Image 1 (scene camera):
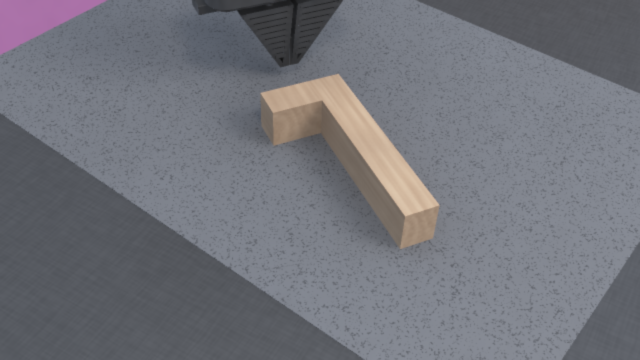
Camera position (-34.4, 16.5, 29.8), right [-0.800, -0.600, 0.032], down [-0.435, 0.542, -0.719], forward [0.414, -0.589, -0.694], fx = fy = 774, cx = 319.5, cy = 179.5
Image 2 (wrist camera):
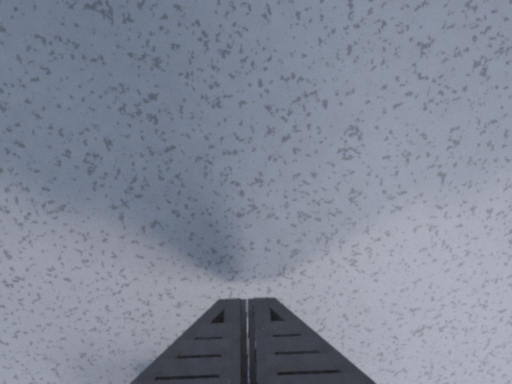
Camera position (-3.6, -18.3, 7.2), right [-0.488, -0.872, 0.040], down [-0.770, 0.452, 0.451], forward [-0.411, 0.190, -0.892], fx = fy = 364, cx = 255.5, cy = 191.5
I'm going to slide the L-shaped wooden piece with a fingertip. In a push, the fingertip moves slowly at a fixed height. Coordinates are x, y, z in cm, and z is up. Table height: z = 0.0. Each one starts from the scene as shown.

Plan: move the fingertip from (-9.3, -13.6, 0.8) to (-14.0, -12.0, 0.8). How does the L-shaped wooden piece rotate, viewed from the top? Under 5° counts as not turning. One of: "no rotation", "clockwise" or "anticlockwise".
no rotation

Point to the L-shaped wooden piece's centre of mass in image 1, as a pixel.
(350, 145)

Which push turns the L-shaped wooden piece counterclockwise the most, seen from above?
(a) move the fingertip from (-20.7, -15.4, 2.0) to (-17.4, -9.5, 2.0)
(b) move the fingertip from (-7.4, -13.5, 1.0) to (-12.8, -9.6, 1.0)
(b)

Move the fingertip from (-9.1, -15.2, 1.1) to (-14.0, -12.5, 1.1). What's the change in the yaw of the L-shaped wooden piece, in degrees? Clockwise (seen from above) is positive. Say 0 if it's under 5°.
0

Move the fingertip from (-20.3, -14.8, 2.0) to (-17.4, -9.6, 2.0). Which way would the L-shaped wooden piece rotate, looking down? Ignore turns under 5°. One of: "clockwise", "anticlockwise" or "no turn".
clockwise

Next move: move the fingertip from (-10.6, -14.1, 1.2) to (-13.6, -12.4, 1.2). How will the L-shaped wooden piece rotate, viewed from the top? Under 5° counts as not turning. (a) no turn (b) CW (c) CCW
a

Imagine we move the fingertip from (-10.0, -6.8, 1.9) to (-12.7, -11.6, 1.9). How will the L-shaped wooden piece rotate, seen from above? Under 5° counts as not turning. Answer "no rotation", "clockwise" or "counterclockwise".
clockwise
